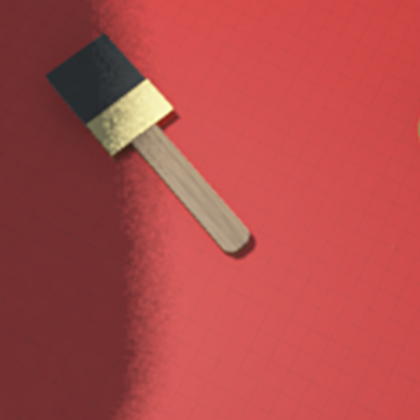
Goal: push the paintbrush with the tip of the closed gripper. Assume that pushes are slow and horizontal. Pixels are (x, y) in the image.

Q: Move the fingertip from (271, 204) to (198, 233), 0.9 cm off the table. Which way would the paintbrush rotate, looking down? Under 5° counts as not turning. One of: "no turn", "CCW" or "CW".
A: CW

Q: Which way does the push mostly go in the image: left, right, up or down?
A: left
